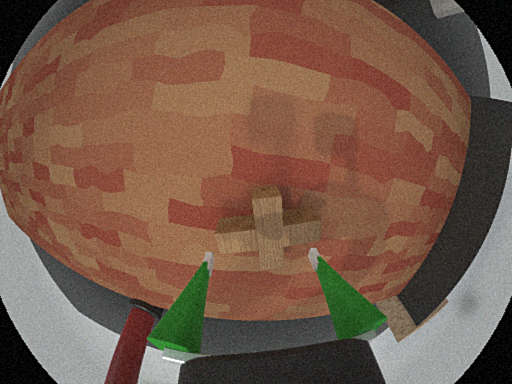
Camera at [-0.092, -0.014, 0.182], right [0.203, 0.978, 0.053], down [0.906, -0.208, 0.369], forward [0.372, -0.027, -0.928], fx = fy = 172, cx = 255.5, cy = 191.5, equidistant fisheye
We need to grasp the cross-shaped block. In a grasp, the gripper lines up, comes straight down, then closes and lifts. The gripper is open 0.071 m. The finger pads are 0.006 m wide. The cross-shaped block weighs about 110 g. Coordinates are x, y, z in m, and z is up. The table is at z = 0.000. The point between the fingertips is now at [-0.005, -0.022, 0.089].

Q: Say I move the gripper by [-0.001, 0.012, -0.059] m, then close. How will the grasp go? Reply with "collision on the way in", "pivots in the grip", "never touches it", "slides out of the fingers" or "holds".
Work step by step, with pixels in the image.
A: Open fingertips: [233, 213] and [301, 212]
Their height above the table: 0.030 m
Way in: clear.
The fingers overlap it by 0.003 m from their tips.
Width at the pads: 0.029 m
Once gripped, the pads press on it about 5° from head-on.
Weight: about 110 g
Center of mass: [268, 230], 0.031 m horizontally from the middle of where it's gripped
The pads can hold that.
Answer: holds

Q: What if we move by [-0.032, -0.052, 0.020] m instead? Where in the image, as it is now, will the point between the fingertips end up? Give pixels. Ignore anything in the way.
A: [170, 251]

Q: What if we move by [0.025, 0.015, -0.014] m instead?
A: [282, 260]

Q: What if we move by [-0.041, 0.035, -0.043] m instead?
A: [290, 175]

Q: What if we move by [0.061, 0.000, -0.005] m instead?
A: [273, 293]

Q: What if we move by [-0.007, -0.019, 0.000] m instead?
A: [233, 253]

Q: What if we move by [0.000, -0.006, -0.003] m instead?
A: [254, 254]
